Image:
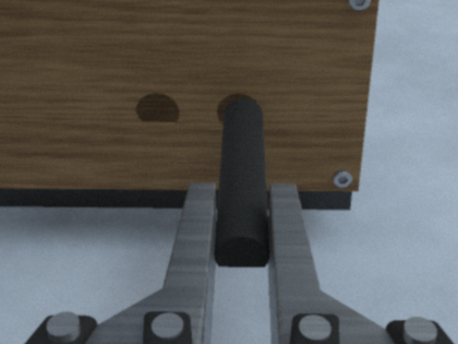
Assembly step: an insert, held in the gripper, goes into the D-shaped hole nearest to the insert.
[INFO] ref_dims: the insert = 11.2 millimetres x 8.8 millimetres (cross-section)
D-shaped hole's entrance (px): (238, 113)
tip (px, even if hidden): (243, 114)
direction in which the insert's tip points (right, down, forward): [0.01, -0.44, 0.90]
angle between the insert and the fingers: 0.0 deg
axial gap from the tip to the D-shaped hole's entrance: 1.6 mm
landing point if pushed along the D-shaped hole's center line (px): (243, 112)

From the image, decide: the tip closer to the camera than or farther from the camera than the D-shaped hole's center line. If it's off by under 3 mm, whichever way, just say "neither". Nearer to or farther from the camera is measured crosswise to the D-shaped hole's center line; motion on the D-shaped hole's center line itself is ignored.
neither

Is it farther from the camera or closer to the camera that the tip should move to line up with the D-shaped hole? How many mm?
farther, 0.5 mm

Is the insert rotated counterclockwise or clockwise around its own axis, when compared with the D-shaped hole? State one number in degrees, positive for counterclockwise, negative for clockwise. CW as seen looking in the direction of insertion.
-0.2

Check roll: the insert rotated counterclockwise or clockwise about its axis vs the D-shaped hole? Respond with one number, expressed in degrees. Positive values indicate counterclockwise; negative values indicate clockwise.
-0.2
